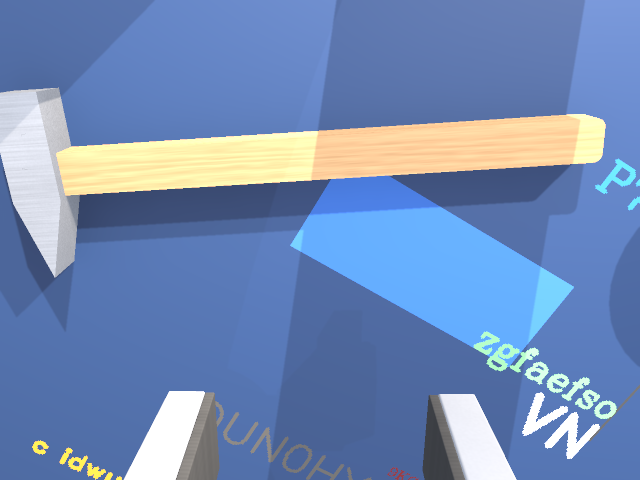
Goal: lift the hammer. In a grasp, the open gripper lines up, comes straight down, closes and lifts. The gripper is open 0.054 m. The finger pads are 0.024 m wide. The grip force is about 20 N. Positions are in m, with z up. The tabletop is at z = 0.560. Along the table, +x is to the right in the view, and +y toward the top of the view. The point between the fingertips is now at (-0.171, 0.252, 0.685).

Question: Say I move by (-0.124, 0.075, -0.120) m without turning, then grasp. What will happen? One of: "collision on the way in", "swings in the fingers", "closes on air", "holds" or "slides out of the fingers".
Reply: holds

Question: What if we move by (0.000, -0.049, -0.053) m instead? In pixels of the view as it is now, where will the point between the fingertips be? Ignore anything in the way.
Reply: (321, 447)

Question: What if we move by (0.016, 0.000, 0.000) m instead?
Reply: (383, 432)
